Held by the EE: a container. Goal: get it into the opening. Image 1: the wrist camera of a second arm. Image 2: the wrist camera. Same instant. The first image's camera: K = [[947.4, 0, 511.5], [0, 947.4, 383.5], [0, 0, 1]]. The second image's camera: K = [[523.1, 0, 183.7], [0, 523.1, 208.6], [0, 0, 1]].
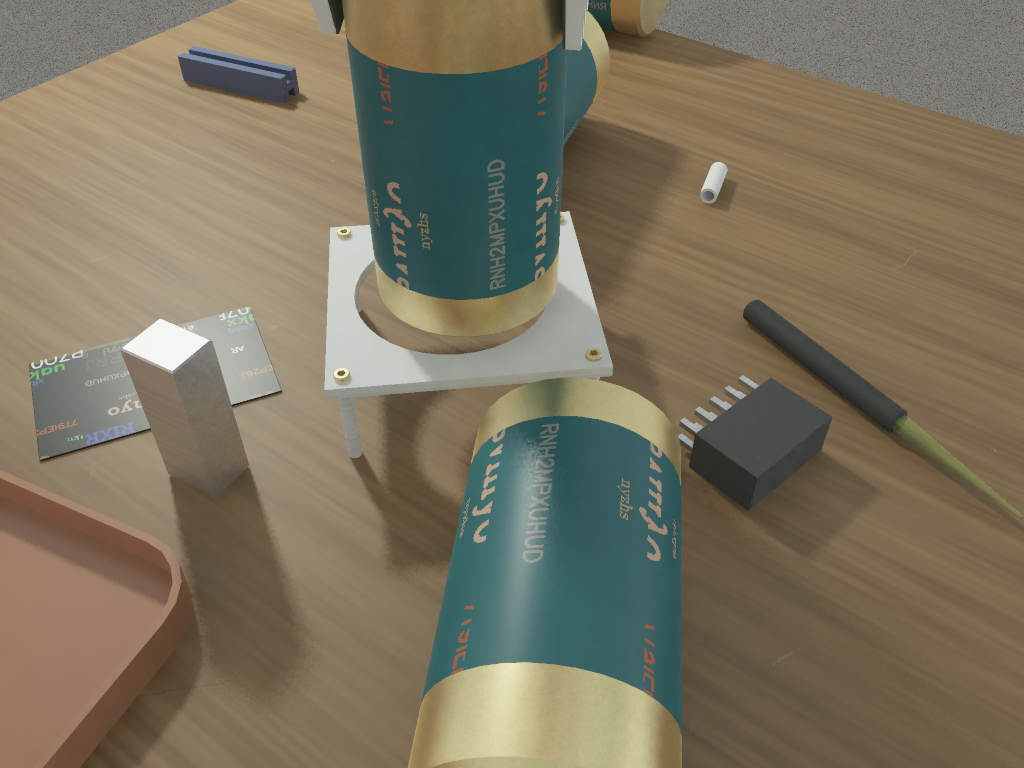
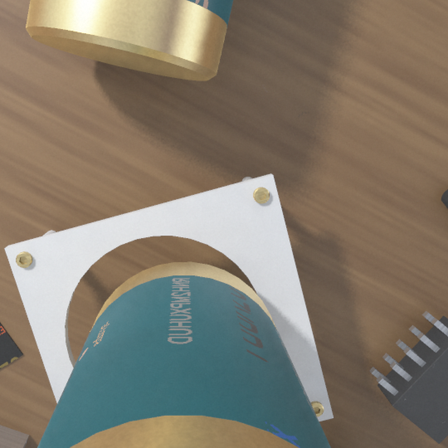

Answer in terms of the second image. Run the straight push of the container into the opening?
No. Move the container 6.8 mm left and 3.0 mm towards the camera. Then slide it straight in.
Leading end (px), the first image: [468, 281]
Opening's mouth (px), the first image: [452, 289]
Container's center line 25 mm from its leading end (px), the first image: [465, 222]
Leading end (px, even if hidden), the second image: [184, 350]
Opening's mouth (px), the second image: [165, 333]
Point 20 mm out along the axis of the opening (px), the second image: [162, 358]
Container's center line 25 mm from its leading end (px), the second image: [184, 387]
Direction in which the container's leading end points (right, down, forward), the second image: [0.00, -0.16, 0.99]
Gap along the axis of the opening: 6.7 mm
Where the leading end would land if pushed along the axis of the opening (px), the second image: [184, 342]
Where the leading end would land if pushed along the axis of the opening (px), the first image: [468, 296]
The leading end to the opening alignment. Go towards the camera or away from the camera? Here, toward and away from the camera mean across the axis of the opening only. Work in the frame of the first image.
Away
